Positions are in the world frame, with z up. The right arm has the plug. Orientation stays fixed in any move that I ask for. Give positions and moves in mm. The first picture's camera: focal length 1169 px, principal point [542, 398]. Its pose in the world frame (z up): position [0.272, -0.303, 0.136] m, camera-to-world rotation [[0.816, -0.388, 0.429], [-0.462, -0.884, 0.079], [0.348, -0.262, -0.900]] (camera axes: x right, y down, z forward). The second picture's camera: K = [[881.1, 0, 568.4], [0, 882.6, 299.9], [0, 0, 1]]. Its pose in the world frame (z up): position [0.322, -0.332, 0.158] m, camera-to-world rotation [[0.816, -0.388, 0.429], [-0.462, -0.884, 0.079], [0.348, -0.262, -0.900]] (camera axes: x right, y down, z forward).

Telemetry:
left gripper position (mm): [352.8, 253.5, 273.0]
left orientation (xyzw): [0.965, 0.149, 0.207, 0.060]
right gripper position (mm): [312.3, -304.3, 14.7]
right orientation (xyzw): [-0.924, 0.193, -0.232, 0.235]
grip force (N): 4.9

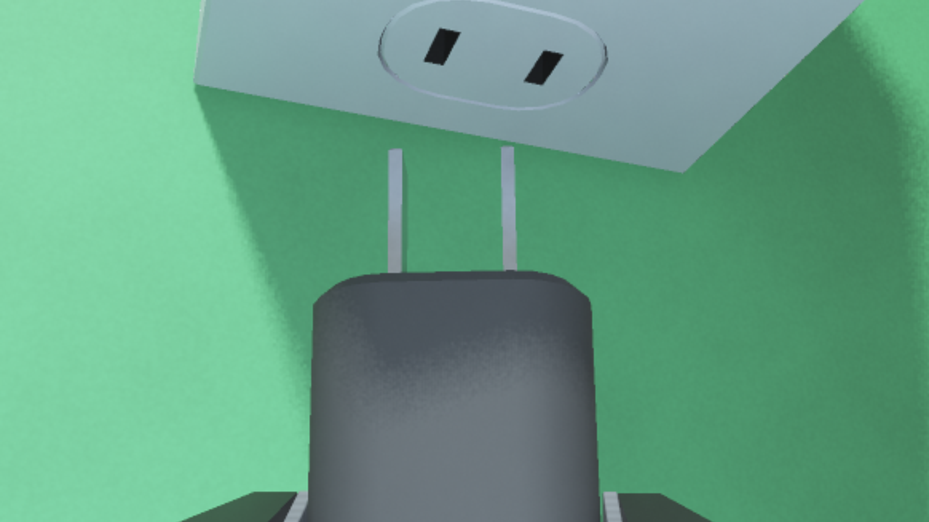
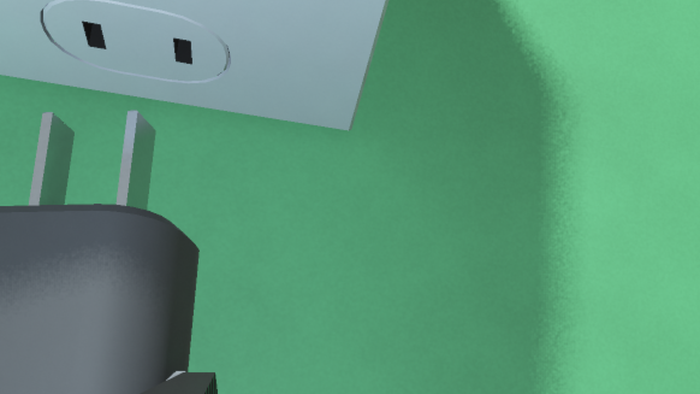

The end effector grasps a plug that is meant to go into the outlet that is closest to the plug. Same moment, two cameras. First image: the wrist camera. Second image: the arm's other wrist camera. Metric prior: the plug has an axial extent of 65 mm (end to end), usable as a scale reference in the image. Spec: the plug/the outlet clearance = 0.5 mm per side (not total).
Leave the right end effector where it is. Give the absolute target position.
[312.3, -304.3, 14.7]
